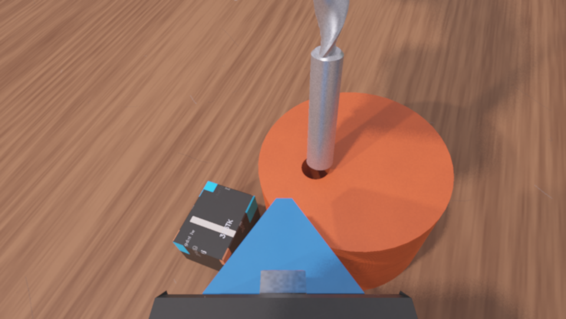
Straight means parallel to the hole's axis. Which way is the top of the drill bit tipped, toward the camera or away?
away
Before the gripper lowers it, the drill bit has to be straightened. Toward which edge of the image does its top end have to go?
Left
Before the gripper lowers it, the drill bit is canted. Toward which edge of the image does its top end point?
Right
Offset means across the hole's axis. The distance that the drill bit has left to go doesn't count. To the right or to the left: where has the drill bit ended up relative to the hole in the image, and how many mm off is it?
To the right, 1.8 mm
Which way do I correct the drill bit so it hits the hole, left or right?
left
